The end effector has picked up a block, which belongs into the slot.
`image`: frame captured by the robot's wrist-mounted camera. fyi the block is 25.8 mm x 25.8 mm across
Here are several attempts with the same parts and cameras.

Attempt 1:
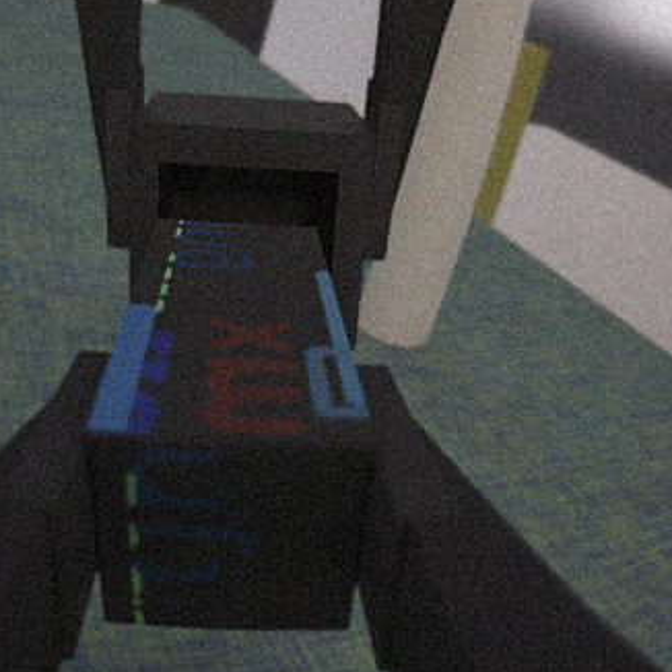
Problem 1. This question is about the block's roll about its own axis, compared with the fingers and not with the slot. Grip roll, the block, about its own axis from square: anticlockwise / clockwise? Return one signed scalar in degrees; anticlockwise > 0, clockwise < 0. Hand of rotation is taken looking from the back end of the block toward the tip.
0

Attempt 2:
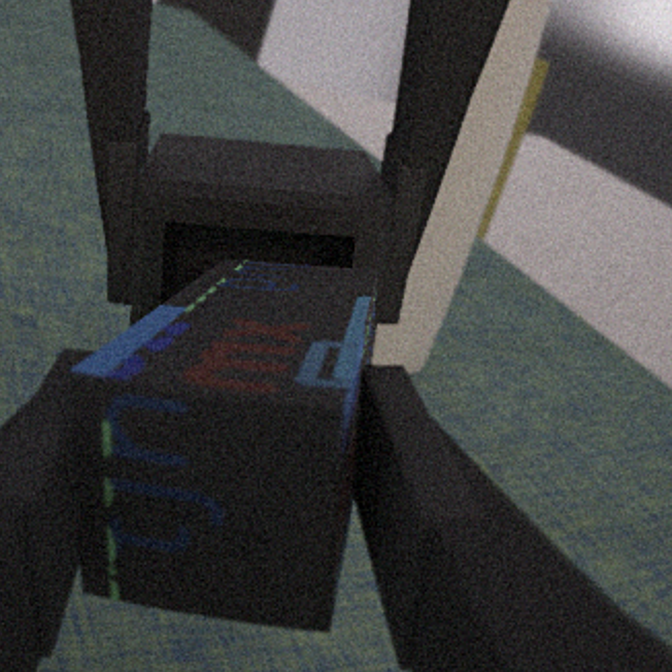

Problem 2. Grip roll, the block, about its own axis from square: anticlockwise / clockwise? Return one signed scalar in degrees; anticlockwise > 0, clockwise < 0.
1

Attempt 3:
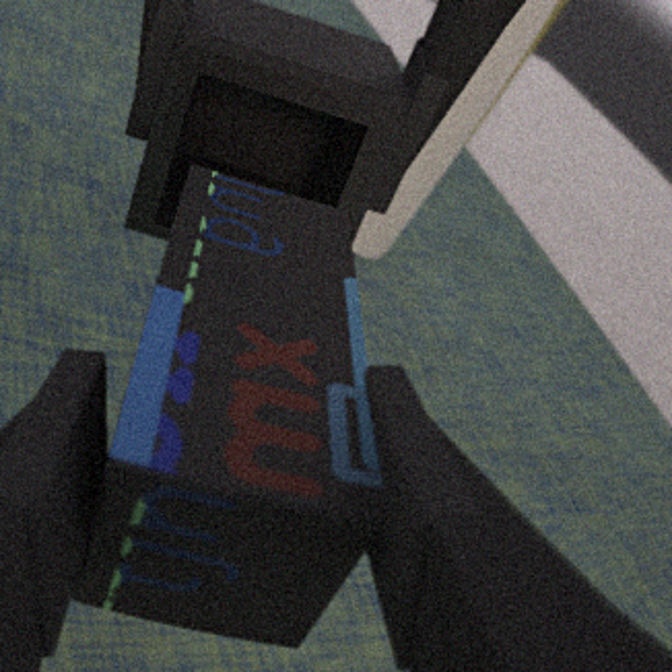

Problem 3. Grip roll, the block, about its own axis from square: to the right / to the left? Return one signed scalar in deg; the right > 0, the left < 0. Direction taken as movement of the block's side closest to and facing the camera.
14

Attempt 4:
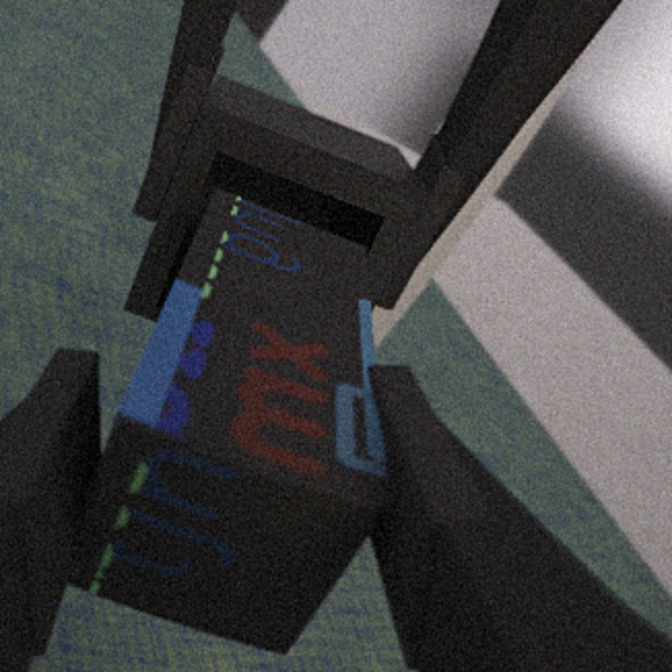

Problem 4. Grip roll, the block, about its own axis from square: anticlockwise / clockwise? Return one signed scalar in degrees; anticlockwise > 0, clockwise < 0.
-18

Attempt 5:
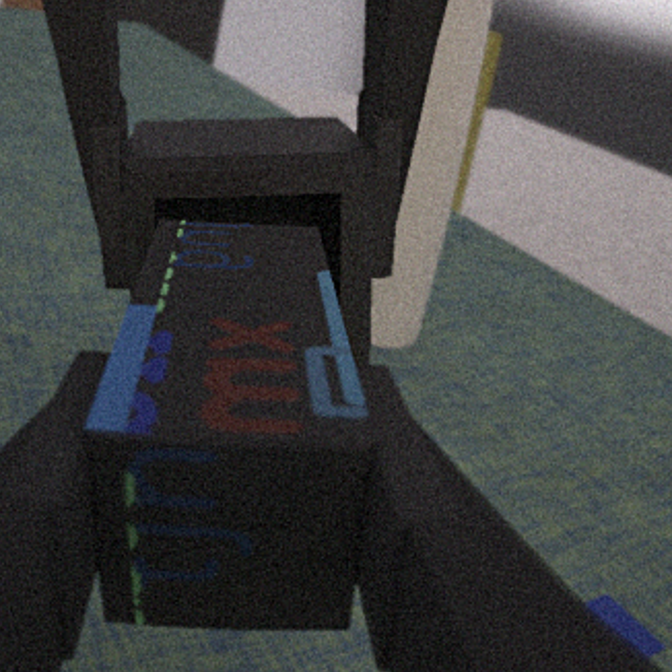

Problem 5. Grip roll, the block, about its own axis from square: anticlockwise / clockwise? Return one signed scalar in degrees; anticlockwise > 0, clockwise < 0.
0
